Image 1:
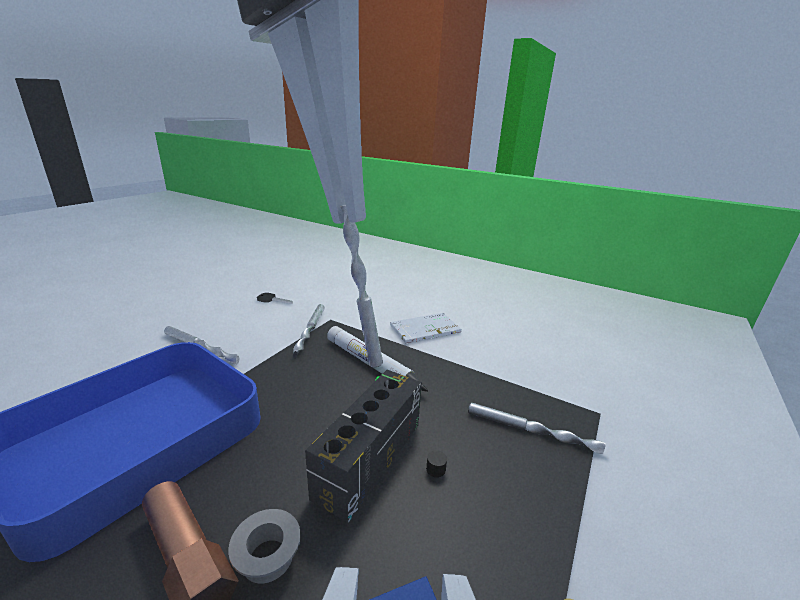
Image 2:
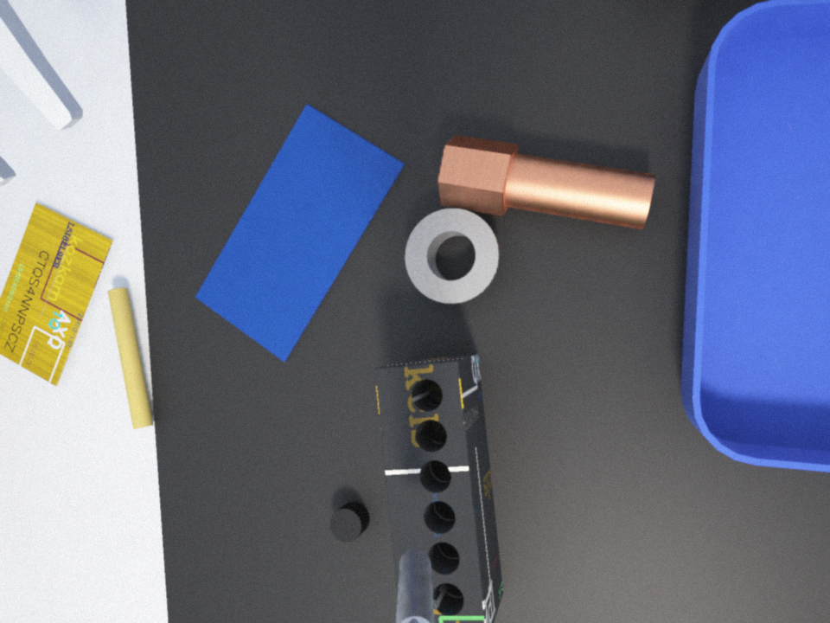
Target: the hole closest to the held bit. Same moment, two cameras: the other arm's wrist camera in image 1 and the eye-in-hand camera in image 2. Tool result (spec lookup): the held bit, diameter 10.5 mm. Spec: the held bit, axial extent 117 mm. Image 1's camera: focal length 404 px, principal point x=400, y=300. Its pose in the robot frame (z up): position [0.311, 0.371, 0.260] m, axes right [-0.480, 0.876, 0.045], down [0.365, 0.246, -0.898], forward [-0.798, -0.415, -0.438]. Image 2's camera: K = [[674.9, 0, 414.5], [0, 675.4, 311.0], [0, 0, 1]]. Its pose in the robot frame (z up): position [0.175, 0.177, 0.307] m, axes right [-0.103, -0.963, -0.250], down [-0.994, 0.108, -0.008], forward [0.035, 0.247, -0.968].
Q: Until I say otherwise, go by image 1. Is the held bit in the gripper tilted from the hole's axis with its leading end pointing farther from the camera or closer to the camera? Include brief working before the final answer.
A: If it were straight, the held bit would be seen about 55° from end-on
It's seen about 65° from end-on
Its back end leans 65 - 55 = 10° farther from the camera, so its leading end points closer to the camera
Answer: closer
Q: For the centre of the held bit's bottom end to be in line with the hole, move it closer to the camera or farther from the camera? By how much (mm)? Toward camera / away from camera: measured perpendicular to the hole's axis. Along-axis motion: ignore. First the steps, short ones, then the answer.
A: Image 1: leading end at x=376, y=364, hole at x=370, y=406
Image 2: leading end at x=415, y=563, hole at x=439, y=517
Let g be the gap along the axis, d the offset away from image 1's camera, and s the offset to the right in image 1
s ≈ 3.6 mm
In image 1 it looks 29.6 mm out along the axis: 0.76 g + 0.65 d = 29.6
In image 2 it looks 2.6 mm across the axis (right is positive): 0.96 d - 0.29 s = 2.6
Solving: g = 35.7 mm, d = 3.8 mm
Answer: 3.8 mm closer
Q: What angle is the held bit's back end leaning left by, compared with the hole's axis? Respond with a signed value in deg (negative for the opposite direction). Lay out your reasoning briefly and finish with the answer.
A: Leading end at x=376, y=364
50 mm back along its center line: x=364, y=301
If it were straight, that would be at x=377, y=304
The difference has a component of 13.9 px left
At about 1.44 px/mm, that's 13.9 / 1.44 = 9.7 mm
Its back end leans asin(9.7 / 50) = 11° that way, so its leading end points right
Answer: 11
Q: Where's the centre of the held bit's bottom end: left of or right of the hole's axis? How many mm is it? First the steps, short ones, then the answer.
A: Leading end at x=376, y=364, hole at x=370, y=406
Gap along the axis ≈ 35.9 mm
Pushed straight in, it lands at x=375, y=402
Its miss has a component of 4.7 px right
Scale that way ≈ 1.29 px/mm
Offset = 4.7 / 1.29 = 3.6 mm
Answer: 3.6 mm right
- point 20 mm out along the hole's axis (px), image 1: x=371, y=385
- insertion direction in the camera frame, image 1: [-0.04, 0.90, 0.44]
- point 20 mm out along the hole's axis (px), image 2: x=427, y=533
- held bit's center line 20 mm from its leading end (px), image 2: x=415, y=587
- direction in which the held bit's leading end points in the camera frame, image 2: [0.00, 0.00, 1.00]
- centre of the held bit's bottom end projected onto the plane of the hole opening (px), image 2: x=438, y=530
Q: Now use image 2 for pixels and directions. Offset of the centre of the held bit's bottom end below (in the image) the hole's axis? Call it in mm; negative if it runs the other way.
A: 5.2
